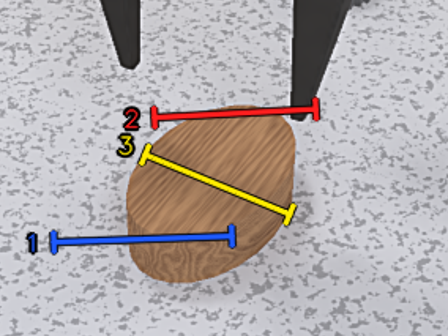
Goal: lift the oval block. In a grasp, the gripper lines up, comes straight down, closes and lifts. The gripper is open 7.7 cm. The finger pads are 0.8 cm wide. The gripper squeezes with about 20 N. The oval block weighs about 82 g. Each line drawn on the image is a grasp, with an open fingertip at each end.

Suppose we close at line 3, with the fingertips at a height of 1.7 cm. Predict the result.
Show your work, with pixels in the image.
Open fingertips: (145, 154) and (289, 214)
Way in: clear.
The fingers overlap it by 1.0 cm from their tips.
Width at the pads: 6.3 cm
Once gripped, the pads press on it head-on.
Weight: about 82 g
Center of mass: (212, 189), 0.1 cm horizontally from the middle of where it's gripped
The pads can hold that.
Answer: It's held firmly, and lifts cleanly.
